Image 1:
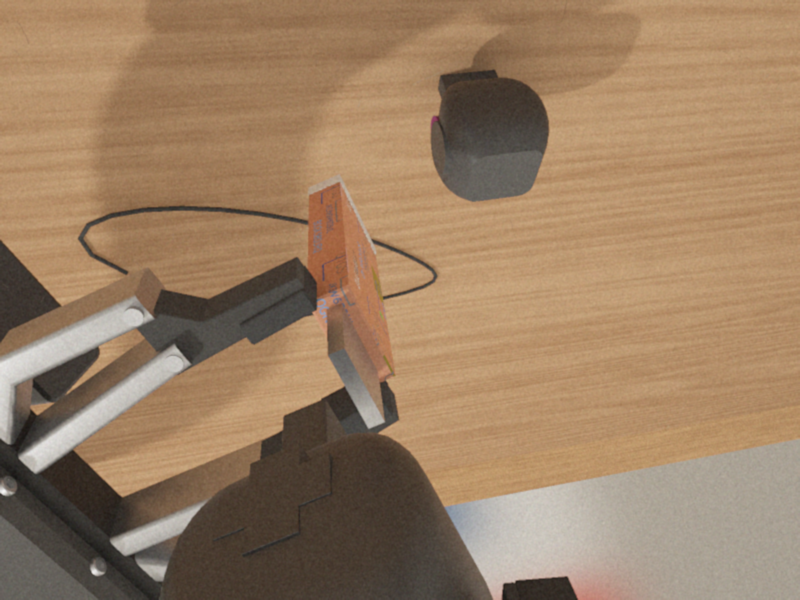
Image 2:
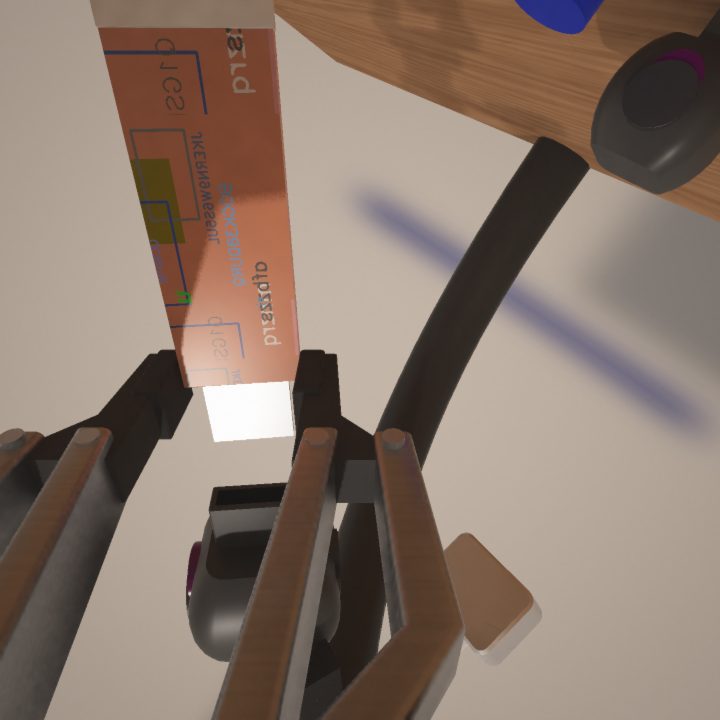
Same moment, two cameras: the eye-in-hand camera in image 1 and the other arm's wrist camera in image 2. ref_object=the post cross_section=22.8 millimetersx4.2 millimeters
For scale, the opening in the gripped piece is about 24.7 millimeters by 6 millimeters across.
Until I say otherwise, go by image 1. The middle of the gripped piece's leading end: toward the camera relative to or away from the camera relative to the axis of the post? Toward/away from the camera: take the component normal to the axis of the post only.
away
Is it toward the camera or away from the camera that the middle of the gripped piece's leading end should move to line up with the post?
toward
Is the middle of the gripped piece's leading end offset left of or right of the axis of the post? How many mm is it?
left, 6 mm
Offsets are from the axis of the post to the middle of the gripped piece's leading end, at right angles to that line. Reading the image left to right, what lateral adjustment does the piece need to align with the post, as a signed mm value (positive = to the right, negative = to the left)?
+6 mm
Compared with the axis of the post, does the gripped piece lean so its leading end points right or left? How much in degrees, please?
0 degrees
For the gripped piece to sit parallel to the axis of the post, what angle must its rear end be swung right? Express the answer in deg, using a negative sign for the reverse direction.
0
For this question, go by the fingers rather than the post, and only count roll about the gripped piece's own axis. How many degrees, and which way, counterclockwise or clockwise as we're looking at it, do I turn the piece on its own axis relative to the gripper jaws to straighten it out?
23 degrees clockwise
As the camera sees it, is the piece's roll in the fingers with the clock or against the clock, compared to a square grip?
against the clock
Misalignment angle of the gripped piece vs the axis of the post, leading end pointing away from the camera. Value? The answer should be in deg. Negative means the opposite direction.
-1
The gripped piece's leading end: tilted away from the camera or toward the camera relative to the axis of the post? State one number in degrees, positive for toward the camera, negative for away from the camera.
1
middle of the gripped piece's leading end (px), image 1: [333, 454]
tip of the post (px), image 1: [357, 389]
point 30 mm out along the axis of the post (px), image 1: [364, 477]
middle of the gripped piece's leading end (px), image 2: [258, 495]
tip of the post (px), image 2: [254, 433]
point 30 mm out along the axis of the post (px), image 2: [265, 503]
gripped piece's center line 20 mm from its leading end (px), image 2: [263, 537]
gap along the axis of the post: 19 mm
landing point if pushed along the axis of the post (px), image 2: [250, 449]
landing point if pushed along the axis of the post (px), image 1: [332, 402]
